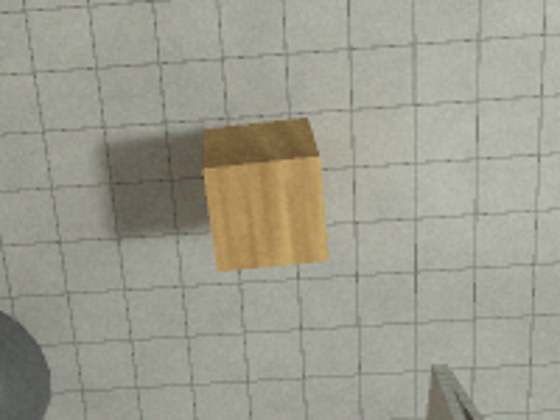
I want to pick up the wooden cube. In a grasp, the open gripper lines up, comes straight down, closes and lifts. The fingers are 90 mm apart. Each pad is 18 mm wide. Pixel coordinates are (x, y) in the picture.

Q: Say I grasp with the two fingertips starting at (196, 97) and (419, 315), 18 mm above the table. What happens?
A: It's held firmly, and lifts cleanly.
